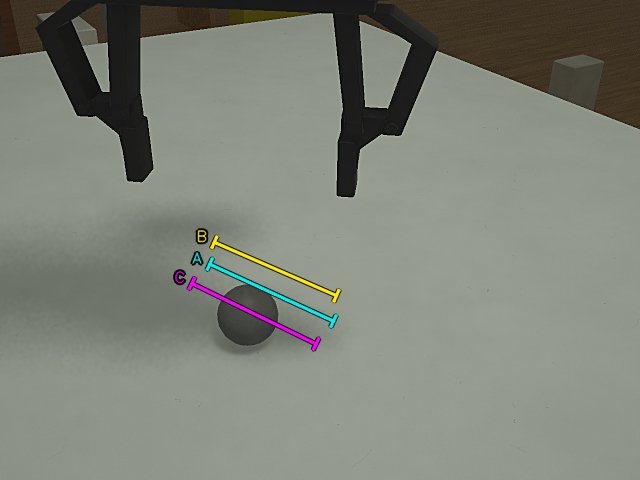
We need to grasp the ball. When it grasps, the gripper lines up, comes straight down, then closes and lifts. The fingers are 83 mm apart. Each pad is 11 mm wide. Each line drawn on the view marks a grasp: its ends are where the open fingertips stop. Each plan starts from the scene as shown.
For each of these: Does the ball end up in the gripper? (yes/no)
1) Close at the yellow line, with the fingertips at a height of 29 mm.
no
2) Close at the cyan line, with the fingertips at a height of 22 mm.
no
